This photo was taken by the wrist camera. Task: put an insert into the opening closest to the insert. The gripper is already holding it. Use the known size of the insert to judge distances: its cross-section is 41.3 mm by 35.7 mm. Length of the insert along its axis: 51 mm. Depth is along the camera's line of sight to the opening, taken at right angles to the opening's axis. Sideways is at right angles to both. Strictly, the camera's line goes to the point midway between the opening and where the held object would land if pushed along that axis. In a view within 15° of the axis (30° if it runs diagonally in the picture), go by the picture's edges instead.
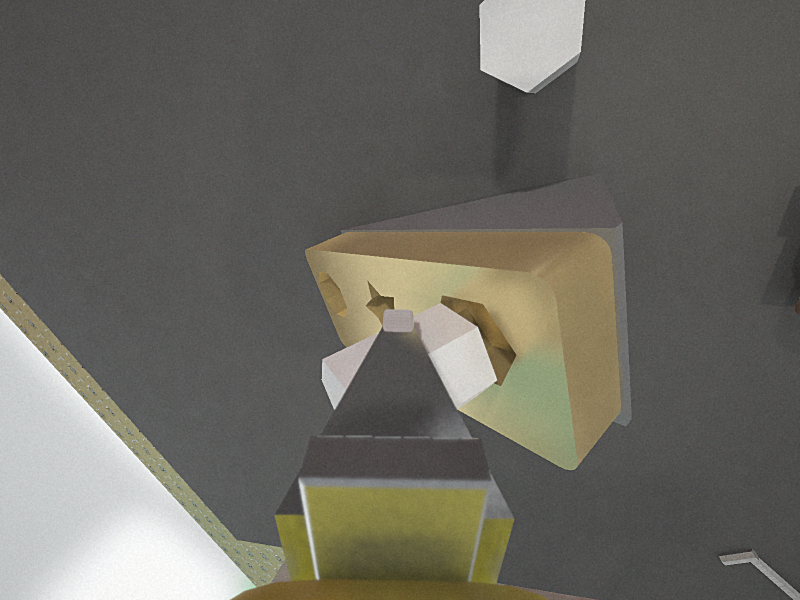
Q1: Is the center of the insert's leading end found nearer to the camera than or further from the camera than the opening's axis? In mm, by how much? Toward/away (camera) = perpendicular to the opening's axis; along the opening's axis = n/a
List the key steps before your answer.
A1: Leading end at (458, 350), opening at (471, 340)
Gap along the axis ≈ 5.2 mm
Pushed straight in, it lands at (467, 344)
Its miss has a component of 5.6 px further from the camera
Scale that way ≈ 1.38 px/mm
Offset = 5.6 / 1.38 = 4.1 mm
So: further, 4.1 mm
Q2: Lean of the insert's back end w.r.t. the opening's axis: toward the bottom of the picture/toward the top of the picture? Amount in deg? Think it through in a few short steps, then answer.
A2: Leading end at (458, 350)
10 mm back along its center line: (438, 361)
If it were straight, that would be at (440, 364)
The difference has a component of 2.9 px toward the top of the picture
At about 2.64 px/mm, that's 2.9 / 2.64 = 1.1 mm
Its back end leans asin(1.1 / 10) = 6° that way, so its leading end points toward the bottom of the picture
So: up, 6°
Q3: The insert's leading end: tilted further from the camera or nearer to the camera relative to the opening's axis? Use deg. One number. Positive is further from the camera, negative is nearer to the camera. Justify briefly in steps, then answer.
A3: If it were straight, the insert would be seen about 59° from end-on
It's seen about 60° from end-on
Its back end leans 60 - 59 = 1° further from the camera, so its leading end points nearer to the camera
So: -1
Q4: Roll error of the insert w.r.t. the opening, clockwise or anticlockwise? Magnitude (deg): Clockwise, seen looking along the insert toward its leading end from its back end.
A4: clockwise, 14°
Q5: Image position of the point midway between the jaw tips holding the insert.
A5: (397, 375)
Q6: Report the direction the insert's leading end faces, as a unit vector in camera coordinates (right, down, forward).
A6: [0.83, -0.37, 0.43]
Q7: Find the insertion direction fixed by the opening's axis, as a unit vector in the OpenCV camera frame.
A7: [0.76, -0.45, 0.47]
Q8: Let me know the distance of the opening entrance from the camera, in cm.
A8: 14.4 cm
